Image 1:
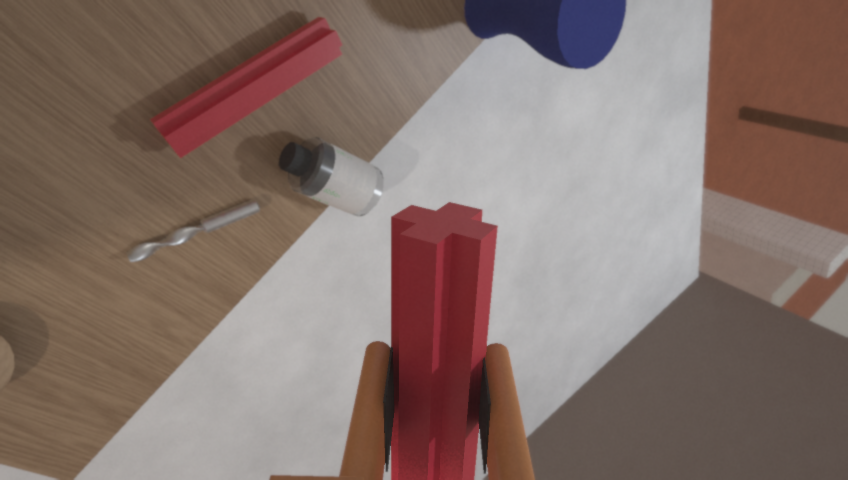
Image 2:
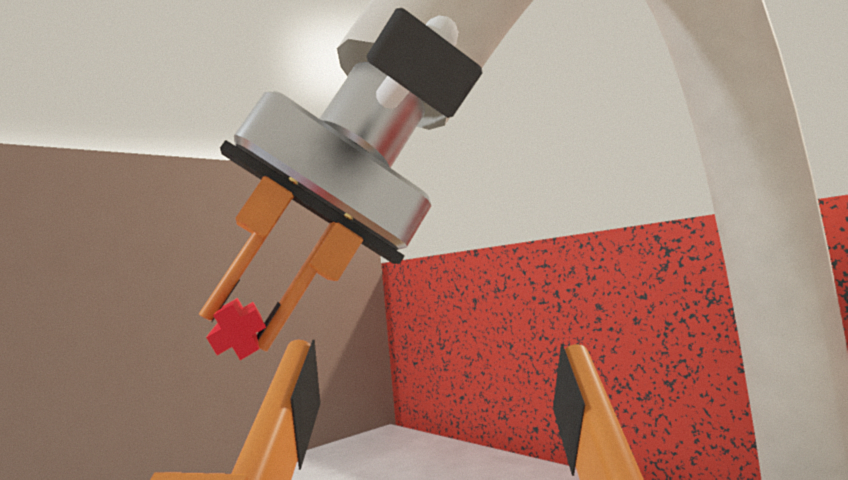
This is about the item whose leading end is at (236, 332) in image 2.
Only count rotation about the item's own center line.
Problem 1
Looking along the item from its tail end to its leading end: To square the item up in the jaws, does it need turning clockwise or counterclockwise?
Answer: Clockwise
